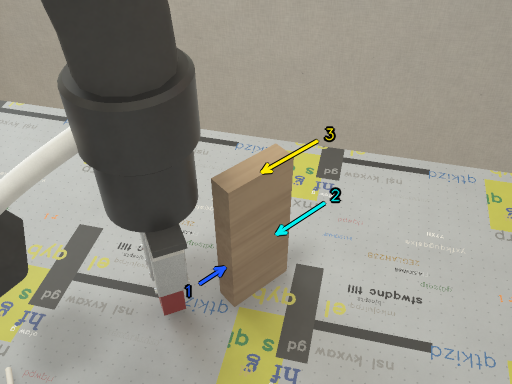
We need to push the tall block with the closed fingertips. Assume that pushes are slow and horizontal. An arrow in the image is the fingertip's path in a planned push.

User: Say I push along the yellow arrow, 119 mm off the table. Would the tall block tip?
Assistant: Yes.

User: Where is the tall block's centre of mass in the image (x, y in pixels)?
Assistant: [253, 230]
